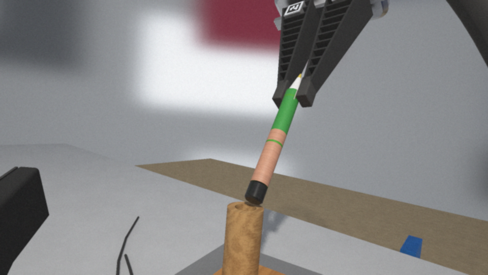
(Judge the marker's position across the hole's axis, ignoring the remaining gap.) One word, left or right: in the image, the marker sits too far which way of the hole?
right
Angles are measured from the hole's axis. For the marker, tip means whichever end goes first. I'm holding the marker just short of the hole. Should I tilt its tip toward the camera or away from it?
Away from the camera.
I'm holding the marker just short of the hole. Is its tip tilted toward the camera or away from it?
Toward the camera.
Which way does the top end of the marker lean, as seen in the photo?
Right
